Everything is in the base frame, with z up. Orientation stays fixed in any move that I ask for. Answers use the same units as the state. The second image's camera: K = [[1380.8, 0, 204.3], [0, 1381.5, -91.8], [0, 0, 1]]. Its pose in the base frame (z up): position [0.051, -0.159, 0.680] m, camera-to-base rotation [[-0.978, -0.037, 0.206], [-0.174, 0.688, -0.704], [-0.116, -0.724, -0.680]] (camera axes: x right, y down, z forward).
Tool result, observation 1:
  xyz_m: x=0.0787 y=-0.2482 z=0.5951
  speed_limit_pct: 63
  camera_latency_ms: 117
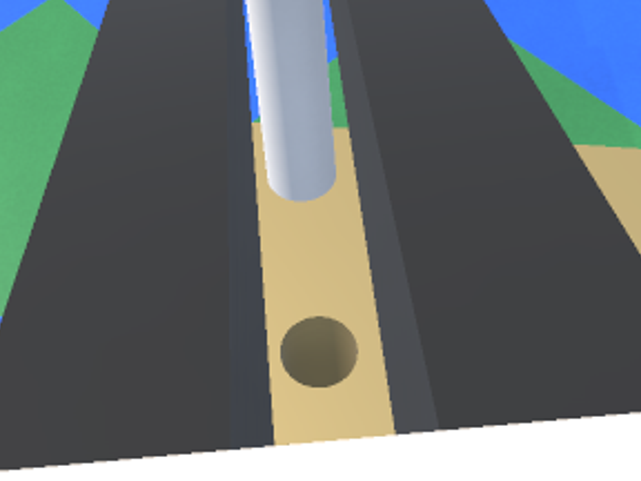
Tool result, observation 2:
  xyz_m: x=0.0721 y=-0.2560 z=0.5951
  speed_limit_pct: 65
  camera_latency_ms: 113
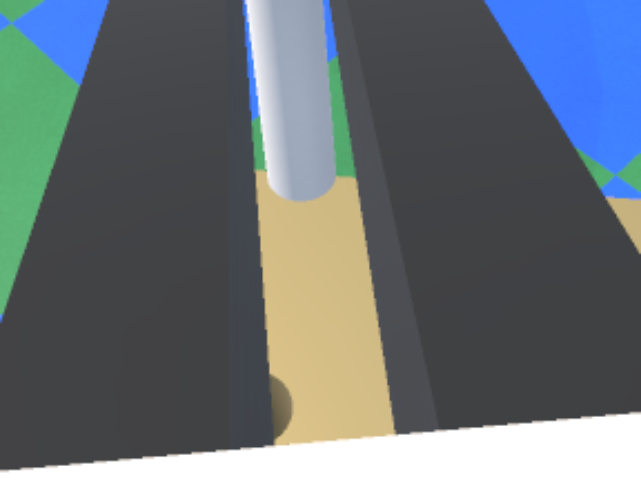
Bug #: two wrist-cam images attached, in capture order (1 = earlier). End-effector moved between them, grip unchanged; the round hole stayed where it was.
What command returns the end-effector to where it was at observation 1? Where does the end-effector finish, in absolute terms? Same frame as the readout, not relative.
x=0.0787 y=-0.2482 z=0.5951
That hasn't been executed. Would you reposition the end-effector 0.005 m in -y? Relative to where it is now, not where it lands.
x=0.0000 y=-0.0050 z=0.0000
